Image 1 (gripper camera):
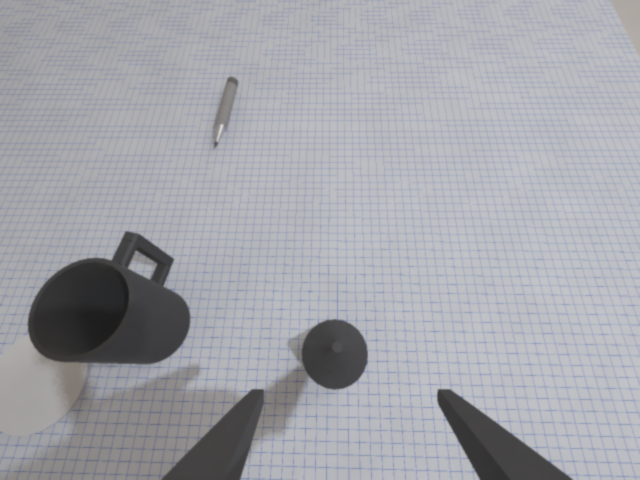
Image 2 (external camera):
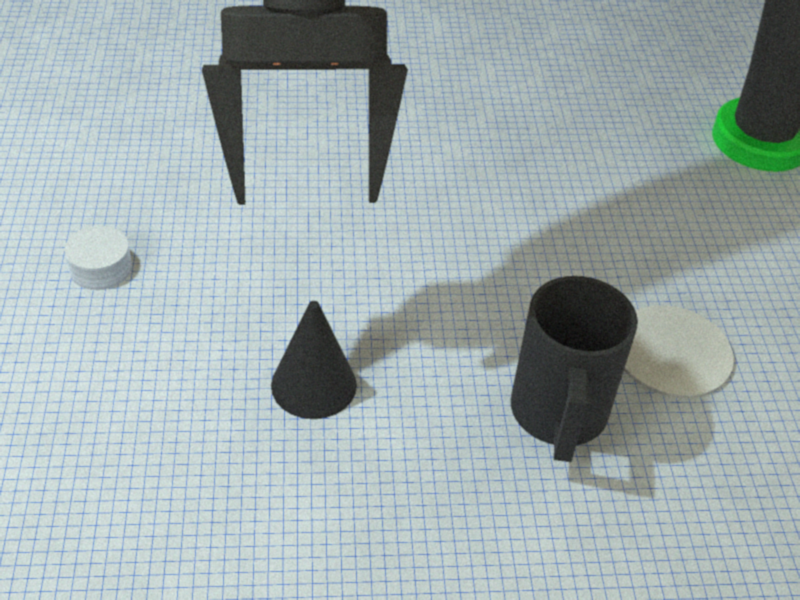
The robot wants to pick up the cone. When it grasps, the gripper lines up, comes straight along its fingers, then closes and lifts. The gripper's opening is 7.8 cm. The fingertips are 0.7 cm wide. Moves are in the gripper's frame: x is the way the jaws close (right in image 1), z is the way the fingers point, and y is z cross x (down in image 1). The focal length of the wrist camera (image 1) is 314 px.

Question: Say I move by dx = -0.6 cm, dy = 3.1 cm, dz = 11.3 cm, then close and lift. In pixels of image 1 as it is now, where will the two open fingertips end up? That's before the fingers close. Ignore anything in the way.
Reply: (284, 357) and (380, 357)

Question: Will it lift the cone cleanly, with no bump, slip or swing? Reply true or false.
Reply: true

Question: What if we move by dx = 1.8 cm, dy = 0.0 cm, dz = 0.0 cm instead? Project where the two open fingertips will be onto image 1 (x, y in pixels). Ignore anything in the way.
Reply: (303, 395) and (478, 395)

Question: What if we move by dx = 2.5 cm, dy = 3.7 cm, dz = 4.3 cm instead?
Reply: (321, 417) and (453, 417)

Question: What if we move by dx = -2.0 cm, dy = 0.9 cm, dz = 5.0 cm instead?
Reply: (247, 365) and (374, 365)

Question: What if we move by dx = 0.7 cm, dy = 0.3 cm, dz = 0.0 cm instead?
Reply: (278, 401) and (451, 401)

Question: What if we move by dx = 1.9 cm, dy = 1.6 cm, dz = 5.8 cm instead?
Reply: (312, 370) and (435, 370)

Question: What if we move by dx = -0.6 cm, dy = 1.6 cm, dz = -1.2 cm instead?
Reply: (245, 448) and (433, 449)

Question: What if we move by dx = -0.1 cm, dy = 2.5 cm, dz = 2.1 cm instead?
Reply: (271, 419) and (421, 420)
